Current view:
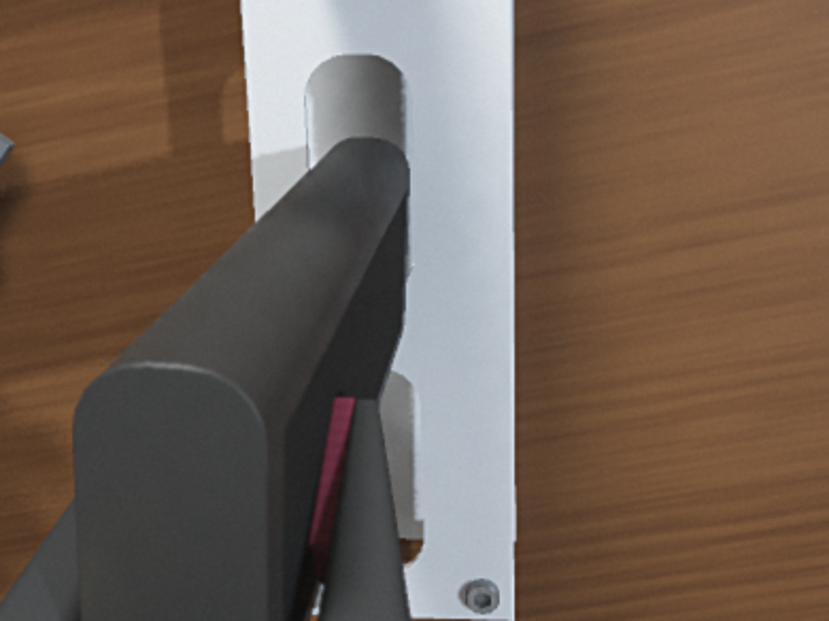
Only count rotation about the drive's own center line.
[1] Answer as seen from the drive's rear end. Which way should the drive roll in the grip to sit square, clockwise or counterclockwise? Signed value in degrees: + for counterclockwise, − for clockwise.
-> 4
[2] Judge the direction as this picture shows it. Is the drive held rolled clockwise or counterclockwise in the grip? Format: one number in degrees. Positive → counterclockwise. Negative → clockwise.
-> -4
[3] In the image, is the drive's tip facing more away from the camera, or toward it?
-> away
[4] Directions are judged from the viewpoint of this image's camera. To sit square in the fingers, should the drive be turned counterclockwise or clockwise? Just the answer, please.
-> counterclockwise
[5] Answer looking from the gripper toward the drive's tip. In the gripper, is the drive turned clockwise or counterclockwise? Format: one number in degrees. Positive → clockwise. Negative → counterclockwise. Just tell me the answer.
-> 4
